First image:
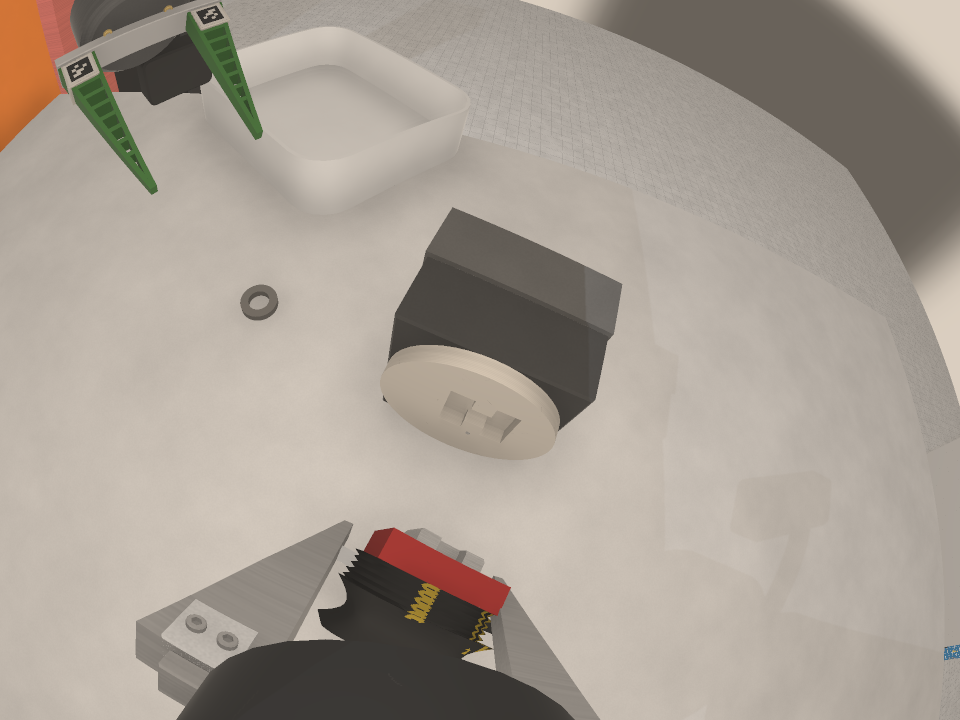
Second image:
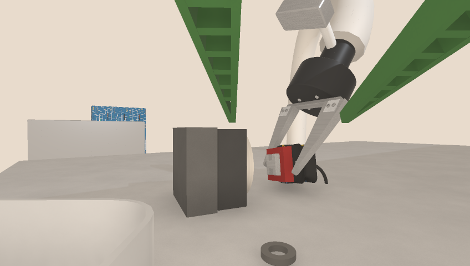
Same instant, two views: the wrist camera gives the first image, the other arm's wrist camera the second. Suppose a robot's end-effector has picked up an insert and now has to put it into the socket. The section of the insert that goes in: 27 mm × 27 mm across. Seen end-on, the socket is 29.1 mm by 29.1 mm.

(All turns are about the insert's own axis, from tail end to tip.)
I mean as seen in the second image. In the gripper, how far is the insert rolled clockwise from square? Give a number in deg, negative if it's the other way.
-9

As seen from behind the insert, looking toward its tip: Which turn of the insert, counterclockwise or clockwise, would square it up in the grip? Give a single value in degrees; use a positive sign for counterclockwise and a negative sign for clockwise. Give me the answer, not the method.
9

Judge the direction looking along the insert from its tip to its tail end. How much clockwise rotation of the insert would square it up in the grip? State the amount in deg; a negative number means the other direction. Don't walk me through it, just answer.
9

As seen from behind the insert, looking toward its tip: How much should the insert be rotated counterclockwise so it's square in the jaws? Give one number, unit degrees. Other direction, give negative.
9
